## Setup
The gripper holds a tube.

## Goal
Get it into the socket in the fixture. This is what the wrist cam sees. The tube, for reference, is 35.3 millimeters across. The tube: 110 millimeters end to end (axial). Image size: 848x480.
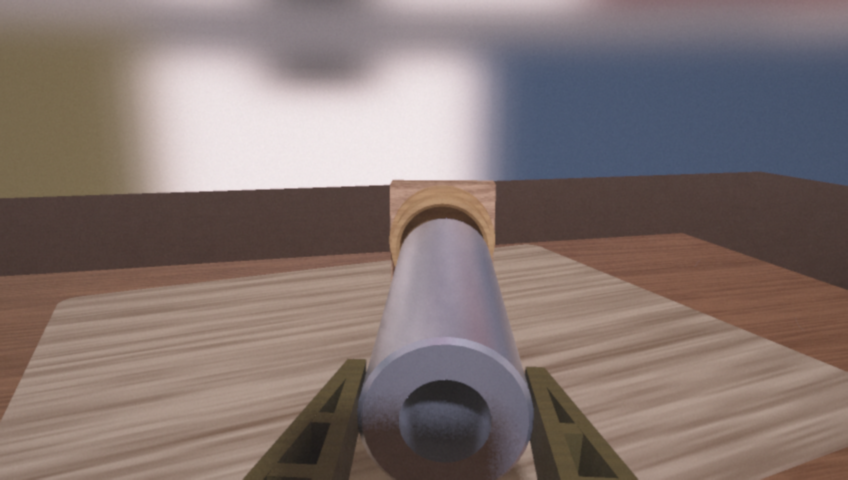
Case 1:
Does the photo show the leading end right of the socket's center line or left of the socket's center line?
right
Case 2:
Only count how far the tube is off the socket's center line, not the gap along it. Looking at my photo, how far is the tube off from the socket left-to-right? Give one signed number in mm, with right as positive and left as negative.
+1 mm
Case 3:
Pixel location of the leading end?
[444, 264]
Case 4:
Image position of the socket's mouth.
[442, 249]
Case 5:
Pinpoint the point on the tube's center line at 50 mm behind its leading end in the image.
[444, 311]
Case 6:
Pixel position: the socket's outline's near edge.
[442, 207]
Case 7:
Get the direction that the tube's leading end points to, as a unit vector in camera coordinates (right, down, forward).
[0.02, -0.24, 0.97]
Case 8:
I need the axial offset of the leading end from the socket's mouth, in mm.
21 mm
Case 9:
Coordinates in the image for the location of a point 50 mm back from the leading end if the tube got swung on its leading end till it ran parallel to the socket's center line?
[444, 311]
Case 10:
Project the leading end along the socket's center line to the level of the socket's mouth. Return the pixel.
[444, 249]
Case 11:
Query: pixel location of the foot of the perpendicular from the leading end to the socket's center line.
[441, 263]
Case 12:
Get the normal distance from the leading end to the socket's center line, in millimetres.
1 mm
